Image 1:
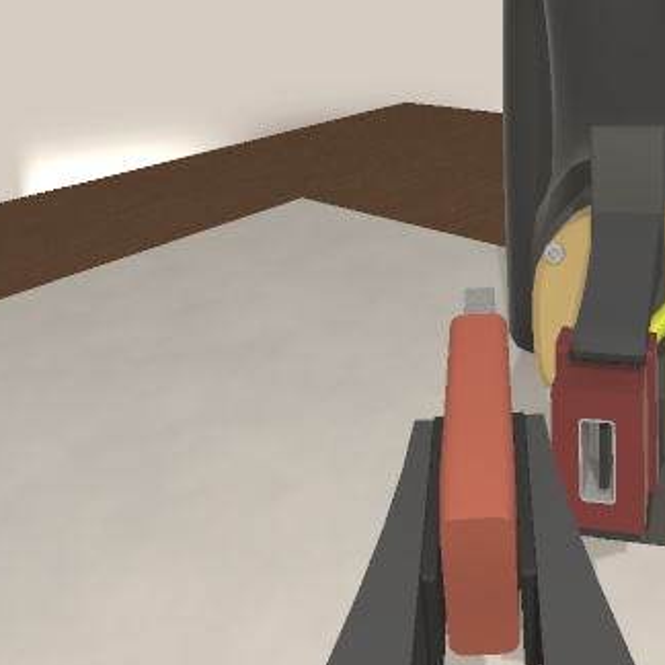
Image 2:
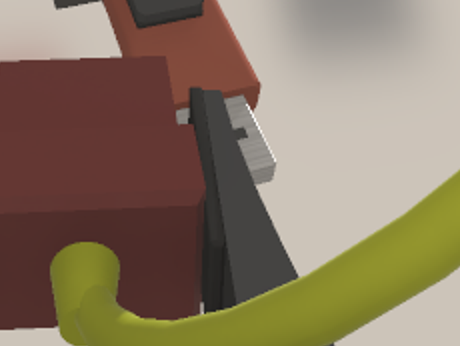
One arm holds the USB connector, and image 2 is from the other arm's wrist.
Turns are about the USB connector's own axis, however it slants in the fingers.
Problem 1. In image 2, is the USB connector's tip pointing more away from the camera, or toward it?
toward
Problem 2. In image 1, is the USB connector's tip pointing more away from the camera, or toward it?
away
